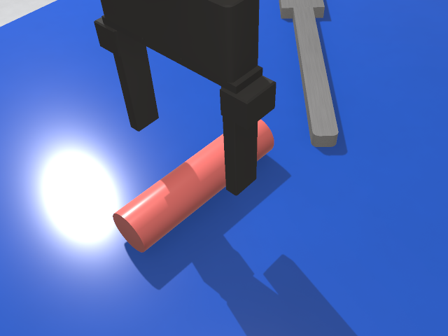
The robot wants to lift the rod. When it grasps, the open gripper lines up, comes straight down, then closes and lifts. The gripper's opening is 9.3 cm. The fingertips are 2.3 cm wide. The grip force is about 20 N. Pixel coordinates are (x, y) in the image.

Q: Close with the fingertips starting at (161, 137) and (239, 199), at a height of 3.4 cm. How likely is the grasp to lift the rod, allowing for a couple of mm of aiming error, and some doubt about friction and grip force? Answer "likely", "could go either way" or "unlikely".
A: unlikely
